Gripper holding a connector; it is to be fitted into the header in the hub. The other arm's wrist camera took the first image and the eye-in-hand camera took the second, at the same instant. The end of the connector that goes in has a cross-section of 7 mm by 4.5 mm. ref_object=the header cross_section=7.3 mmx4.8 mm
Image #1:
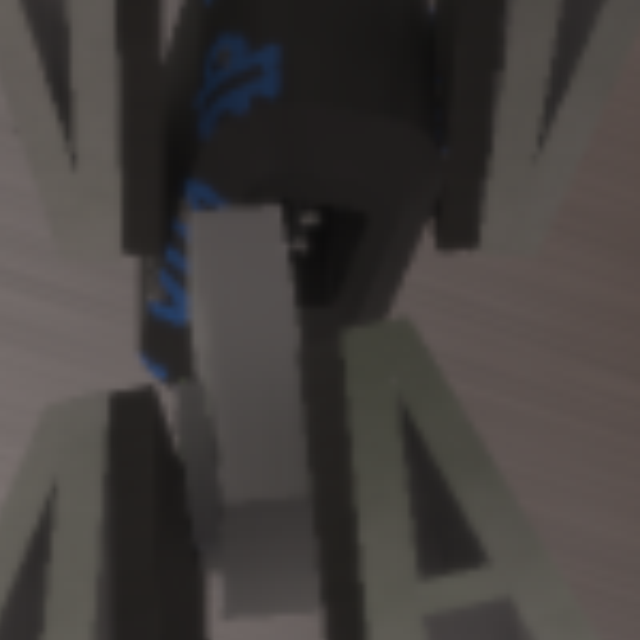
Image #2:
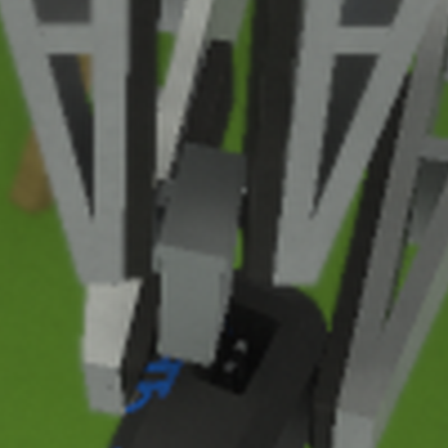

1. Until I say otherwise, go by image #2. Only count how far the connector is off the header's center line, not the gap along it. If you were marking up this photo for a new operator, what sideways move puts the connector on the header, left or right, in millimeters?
Right, 3.1 mm
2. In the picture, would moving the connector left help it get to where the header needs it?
No
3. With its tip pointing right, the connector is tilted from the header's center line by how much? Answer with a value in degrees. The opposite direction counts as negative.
-5.4
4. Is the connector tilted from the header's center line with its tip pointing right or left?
left
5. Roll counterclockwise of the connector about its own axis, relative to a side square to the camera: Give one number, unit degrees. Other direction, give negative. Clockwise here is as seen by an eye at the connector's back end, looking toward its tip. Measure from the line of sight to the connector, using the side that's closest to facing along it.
-7.8
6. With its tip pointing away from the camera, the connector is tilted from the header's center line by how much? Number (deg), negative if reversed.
-0.9
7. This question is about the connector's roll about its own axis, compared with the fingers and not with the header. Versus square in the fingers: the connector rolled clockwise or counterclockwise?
clockwise
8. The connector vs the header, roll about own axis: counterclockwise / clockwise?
counterclockwise
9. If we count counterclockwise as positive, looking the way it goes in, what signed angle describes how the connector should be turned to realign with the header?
-12.9°
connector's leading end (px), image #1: x=233, y=255
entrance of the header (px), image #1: x=305, y=255
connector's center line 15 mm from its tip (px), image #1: x=266, y=492
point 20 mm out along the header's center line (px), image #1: x=318, y=587
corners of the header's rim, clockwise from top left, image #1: x=276, y=198, x=372, y=212, x=332, y=309, x=240, y=296
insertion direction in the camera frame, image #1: [0.00, -0.85, 0.53]
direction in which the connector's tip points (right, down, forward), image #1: [-0.09, -0.82, 0.56]
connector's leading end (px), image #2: x=193, y=322
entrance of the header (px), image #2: x=235, y=347
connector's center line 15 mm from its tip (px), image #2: x=203, y=227
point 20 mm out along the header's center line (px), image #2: x=227, y=226
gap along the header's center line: 0.9 mm
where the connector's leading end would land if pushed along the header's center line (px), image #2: x=194, y=328
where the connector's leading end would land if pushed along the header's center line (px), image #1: x=233, y=241
